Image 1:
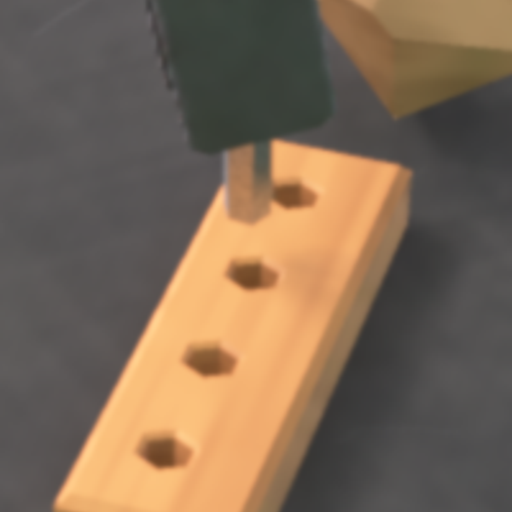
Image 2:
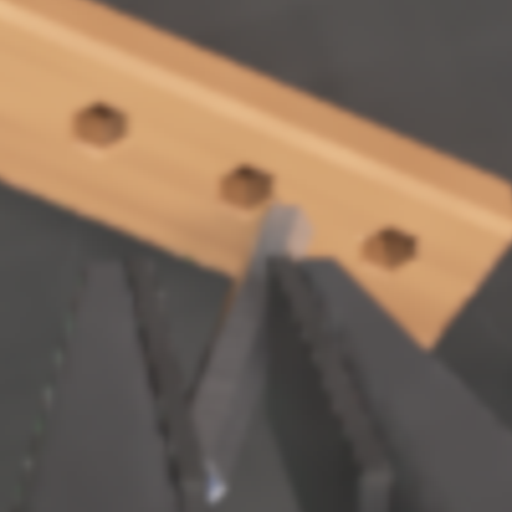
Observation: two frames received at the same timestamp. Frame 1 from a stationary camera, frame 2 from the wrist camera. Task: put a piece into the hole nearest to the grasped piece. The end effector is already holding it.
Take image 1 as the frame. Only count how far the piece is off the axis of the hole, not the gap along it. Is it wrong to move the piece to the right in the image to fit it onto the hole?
No
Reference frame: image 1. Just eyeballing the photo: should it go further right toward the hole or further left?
It should go further right.
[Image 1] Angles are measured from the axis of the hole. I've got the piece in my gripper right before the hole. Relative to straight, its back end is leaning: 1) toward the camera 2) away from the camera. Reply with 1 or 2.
1
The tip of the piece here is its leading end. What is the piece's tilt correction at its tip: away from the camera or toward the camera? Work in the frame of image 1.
The tip needs 15° toward the camera.
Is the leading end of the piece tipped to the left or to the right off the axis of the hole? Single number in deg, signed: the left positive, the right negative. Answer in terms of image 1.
-2
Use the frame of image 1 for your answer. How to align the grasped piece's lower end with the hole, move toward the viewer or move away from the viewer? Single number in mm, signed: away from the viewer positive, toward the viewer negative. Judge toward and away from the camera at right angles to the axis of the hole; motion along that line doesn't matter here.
-3.8
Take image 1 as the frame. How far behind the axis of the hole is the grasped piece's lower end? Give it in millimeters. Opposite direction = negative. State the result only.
3.8
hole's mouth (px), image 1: [255, 272]
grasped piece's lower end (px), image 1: [247, 208]
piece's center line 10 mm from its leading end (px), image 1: [248, 154]
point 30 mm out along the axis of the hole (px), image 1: [269, 64]
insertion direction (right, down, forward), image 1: [-0.04, 0.84, 0.55]
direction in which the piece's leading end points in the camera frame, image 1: [0.01, 0.66, 0.75]
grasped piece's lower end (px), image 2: [286, 223]
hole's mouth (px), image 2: [246, 191]
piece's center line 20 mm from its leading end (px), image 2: [249, 323]
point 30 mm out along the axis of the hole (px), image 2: [259, 368]
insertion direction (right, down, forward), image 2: [0.08, -0.48, 0.87]
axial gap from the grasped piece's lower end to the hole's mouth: 6.7 mm
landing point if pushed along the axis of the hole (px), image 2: [282, 188]
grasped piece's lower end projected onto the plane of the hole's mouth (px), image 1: [244, 254]
